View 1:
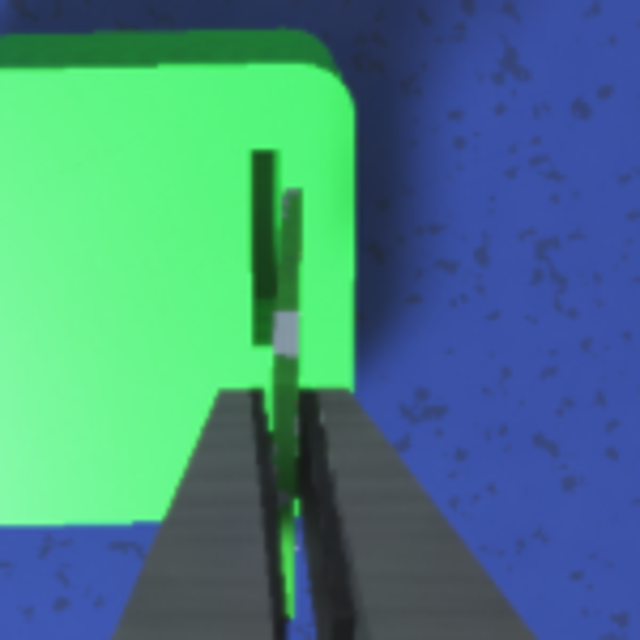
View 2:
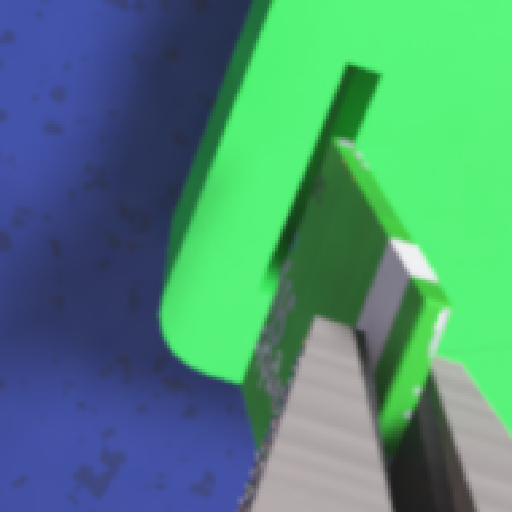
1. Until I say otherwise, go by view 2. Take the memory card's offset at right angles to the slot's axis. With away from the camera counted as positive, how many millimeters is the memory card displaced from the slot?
1 mm

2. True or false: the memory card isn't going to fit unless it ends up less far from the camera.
True

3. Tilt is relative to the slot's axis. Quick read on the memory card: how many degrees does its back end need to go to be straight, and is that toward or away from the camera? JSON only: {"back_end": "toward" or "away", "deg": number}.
{"back_end": "away", "deg": 4}

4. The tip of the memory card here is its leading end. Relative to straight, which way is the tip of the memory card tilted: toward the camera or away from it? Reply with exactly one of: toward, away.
away

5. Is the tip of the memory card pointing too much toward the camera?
No

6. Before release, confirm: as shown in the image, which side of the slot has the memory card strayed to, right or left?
Left

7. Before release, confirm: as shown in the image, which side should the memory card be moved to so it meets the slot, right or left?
Right

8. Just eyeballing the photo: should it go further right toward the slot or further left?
It should go further right.

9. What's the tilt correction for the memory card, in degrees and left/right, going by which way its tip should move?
8° right

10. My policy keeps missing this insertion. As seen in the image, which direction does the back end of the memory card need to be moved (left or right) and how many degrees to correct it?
Left, 8 degrees

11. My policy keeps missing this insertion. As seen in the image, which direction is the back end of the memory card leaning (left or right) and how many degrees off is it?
Right, 8 degrees
